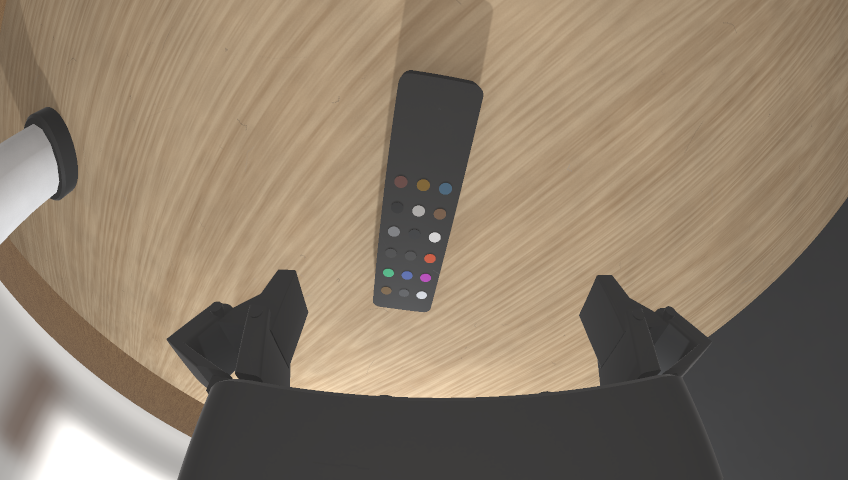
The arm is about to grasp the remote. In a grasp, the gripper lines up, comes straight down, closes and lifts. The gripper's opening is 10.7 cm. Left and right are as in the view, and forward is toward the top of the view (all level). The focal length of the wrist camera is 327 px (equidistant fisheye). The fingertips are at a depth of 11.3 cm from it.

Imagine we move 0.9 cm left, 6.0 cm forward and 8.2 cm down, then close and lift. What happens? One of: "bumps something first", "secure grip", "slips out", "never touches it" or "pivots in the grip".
secure grip

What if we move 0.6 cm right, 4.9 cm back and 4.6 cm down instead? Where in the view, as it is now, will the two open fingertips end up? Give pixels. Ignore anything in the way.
[356, 298] and [543, 300]

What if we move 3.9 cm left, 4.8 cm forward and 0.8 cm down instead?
[187, 169] and [504, 163]
